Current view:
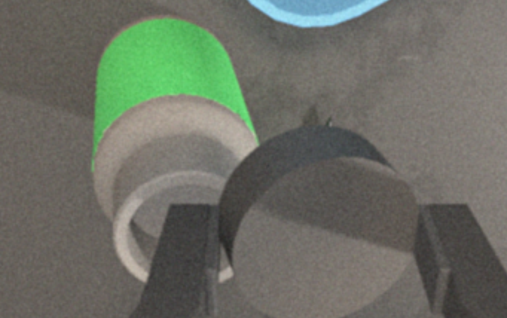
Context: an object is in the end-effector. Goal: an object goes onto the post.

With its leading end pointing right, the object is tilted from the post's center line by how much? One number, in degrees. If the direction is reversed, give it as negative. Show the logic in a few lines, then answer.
Leading end at (305, 207)
10 mm back along its center line: (323, 236)
If it were straight, that would be at (317, 238)
The difference has a component of 5.7 px right
At about 5.6 px/mm, that's 5.7 / 5.6 = 1.0 mm
Its tail end leans asin(1.0 / 10) = 6° that way, so its leading end points left
Answer: -6
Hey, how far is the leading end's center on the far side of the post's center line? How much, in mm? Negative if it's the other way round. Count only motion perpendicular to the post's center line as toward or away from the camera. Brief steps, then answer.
Leading end at (305, 207), post at (187, 235)
Gap along the axis ≈ 13.0 mm
Pushed straight on, it lands at (292, 172)
Its miss has a component of 34.8 px closer to the camera
Scale that way ≈ 4.0 px/mm
Offset = 34.8 / 4.0 = 8.7 mm
Answer: -8.7
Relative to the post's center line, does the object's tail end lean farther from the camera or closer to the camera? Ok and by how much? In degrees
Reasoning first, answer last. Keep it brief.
Leading end at (305, 207)
10 mm back along its center line: (323, 236)
If it were straight, that would be at (317, 238)
The difference has a component of 0.4 px closer to the camera
At about 4.44 px/mm, that's 0.4 / 4.44 = 0.1 mm
Its tail end leans asin(0.1 / 10) = 1° that way, so its leading end points farther from the camera
Answer: 1 degree closer
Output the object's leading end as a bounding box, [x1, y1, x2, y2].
[216, 125, 390, 281]
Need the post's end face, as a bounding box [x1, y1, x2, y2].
[116, 175, 257, 290]
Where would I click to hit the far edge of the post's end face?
(204, 287)
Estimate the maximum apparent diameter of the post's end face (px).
142
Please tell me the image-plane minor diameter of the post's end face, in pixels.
114
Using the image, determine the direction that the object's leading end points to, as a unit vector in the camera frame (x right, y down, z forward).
[-0.25, -0.49, 0.84]
